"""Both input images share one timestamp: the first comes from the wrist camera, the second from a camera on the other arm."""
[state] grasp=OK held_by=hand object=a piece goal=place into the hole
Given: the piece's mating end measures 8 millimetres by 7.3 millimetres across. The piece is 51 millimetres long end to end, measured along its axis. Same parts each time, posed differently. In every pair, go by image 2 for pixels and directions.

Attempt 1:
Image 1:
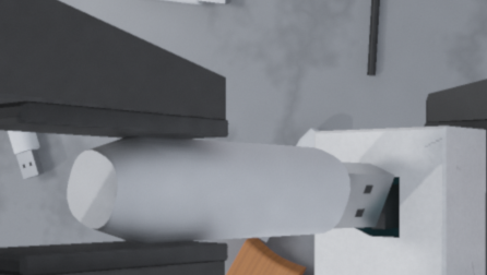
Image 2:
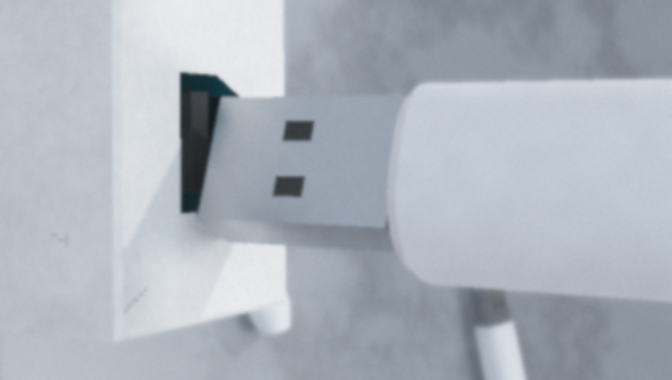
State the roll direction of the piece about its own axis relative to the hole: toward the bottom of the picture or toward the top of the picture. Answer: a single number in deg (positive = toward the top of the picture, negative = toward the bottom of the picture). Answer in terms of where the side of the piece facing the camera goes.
23

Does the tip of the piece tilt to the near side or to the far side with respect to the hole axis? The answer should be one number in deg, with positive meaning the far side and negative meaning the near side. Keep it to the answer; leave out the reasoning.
-1

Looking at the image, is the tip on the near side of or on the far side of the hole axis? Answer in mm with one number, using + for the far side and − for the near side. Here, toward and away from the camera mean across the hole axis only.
1.1

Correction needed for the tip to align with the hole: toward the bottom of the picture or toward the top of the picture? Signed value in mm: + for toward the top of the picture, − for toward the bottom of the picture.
2.3
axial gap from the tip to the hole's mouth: 0.8 mm

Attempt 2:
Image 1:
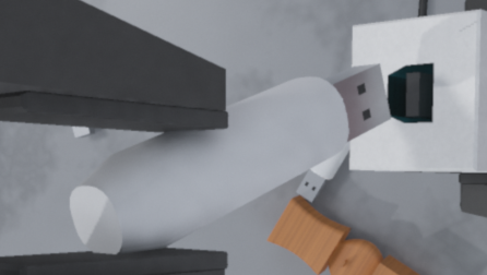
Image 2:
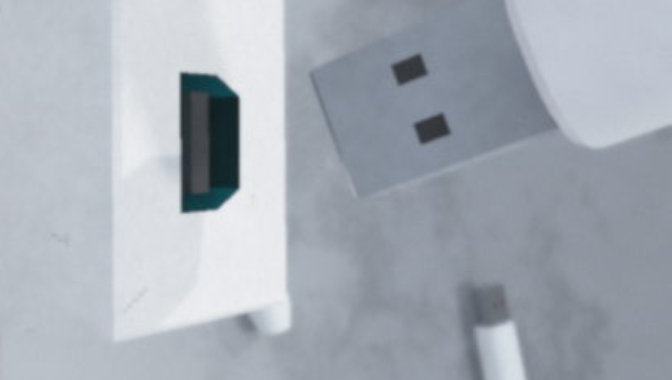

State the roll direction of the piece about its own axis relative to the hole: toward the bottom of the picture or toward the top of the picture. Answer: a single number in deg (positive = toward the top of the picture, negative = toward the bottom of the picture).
-1

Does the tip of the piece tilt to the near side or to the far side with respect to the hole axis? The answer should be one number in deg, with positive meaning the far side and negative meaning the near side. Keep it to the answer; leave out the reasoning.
1

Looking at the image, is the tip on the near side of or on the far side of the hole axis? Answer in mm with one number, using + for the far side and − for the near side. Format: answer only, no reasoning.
1.9

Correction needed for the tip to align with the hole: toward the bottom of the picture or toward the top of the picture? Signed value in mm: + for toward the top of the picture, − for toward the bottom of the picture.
-0.5
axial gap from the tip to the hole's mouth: 8.7 mm

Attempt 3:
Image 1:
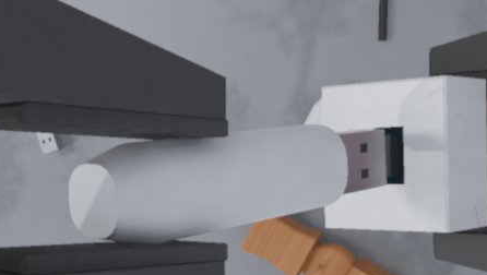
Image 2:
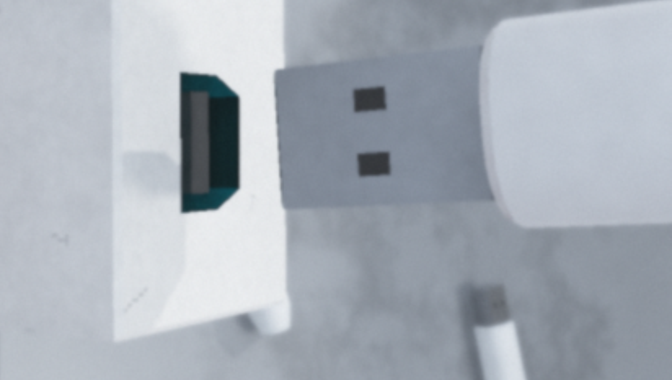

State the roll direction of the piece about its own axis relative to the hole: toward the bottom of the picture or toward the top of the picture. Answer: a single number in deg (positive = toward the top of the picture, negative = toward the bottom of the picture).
1

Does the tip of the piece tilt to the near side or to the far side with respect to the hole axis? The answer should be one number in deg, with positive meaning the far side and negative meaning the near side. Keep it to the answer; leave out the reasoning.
0

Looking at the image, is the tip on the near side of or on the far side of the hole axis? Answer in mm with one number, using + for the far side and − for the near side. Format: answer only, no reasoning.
-1.5

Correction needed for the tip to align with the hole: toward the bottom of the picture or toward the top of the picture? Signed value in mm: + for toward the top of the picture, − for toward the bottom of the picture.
-0.1
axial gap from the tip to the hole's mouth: 6.8 mm

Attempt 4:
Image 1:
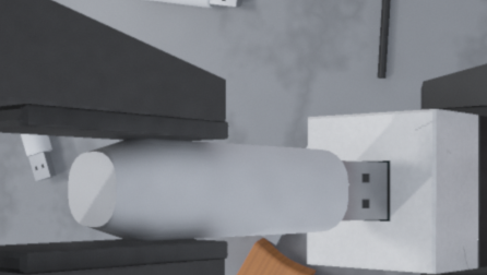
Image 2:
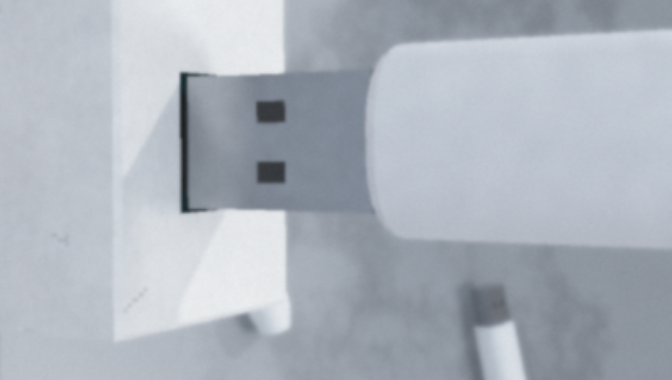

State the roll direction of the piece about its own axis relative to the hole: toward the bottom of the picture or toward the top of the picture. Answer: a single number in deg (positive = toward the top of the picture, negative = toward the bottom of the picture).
0

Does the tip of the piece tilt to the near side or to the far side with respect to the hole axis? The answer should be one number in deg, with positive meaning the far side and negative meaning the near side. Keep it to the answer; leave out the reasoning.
0

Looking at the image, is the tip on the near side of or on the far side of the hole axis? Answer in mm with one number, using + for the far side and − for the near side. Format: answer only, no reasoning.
0.0

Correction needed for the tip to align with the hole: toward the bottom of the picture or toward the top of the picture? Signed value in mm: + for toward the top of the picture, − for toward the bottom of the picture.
0.0
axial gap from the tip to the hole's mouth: 0.1 mm

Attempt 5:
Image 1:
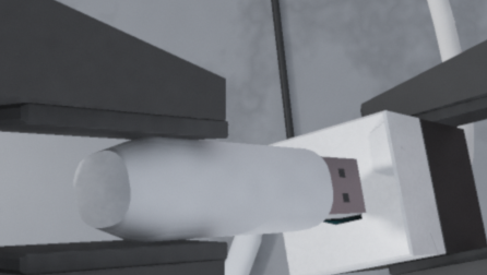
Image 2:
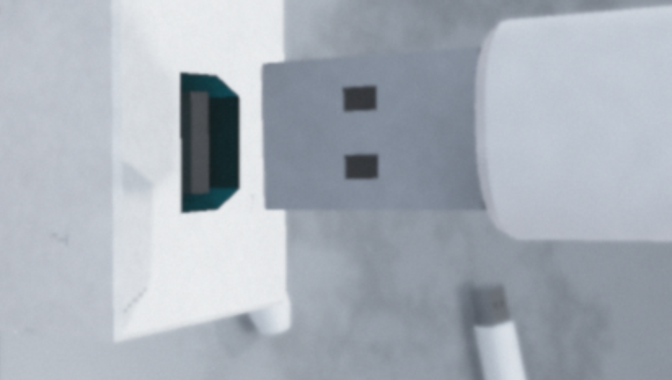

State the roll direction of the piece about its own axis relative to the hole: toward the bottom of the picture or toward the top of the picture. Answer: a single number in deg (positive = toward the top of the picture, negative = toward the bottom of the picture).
2

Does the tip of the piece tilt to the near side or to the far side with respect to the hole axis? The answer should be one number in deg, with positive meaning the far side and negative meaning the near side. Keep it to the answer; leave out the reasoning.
0

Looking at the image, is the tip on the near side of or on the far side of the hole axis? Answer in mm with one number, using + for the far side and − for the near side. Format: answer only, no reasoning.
-5.0

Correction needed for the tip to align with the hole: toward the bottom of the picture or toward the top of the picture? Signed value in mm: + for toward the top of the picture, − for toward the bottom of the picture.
-0.2
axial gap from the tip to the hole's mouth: 7.6 mm
